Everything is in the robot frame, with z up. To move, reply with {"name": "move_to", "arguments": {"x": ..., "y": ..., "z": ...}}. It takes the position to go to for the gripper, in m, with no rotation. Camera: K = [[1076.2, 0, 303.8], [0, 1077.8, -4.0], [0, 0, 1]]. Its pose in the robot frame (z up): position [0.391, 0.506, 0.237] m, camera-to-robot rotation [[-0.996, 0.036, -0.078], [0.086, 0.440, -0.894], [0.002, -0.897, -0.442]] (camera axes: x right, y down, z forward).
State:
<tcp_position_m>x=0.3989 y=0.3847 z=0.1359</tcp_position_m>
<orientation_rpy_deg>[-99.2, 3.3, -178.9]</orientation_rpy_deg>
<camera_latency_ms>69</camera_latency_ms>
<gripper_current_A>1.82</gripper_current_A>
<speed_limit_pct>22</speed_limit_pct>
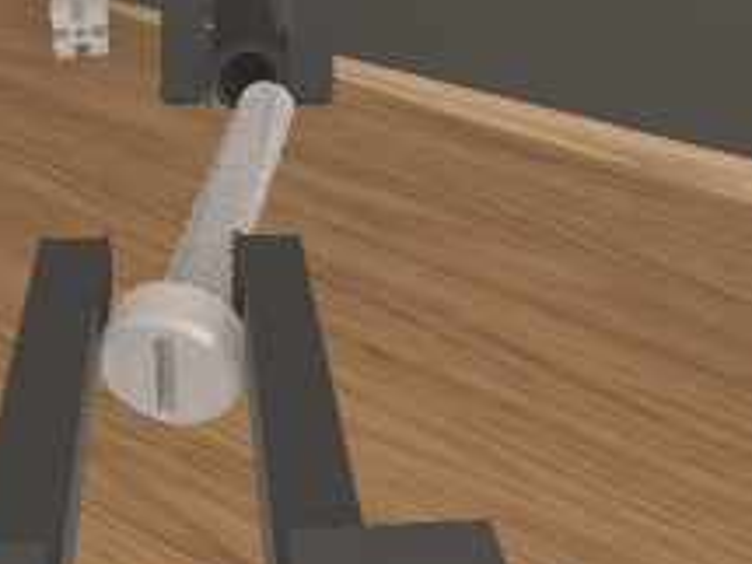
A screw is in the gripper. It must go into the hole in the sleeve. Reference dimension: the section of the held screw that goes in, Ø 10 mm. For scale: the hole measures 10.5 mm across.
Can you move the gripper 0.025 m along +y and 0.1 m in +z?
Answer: {"name": "move_to", "arguments": {"x": 0.3989, "y": 0.4097, "z": 0.2359}}
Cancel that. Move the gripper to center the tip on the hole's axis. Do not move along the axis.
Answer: {"name": "move_to", "arguments": {"x": 0.4019, "y": 0.3843, "z": 0.1380}}
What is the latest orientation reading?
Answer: [-99.2, 3.3, -178.9]
